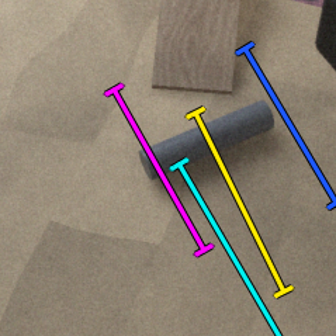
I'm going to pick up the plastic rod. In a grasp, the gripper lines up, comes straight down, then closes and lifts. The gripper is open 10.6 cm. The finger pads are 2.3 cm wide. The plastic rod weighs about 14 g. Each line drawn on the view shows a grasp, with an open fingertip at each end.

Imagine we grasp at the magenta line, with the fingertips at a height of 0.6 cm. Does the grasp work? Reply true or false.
true
